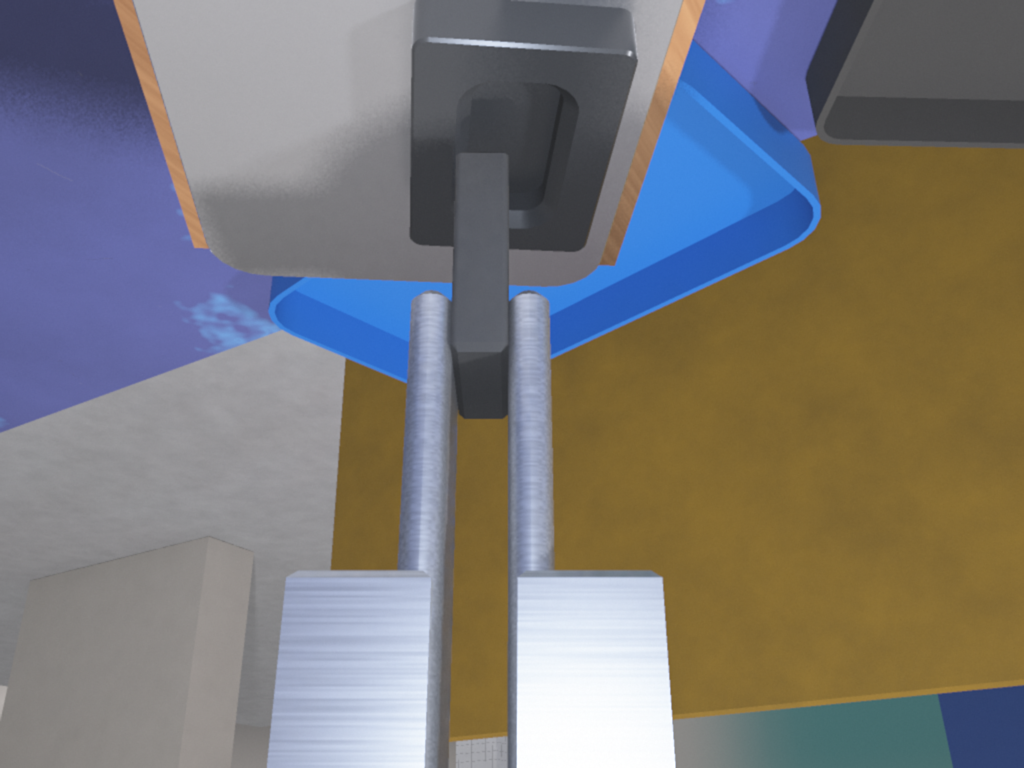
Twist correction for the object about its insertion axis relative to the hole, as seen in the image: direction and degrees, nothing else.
clockwise 6°
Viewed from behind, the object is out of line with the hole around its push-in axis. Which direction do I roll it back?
Clockwise
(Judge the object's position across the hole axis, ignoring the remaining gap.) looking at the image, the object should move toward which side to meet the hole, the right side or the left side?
the right side
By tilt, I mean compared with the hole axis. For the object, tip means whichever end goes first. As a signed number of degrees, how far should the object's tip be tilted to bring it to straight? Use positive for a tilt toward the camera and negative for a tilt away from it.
-2°
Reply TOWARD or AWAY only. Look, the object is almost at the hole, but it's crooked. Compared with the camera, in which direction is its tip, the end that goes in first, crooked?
TOWARD
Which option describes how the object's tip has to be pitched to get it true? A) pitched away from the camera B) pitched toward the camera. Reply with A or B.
A
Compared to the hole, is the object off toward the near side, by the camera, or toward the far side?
Toward the far side, 1 mm.
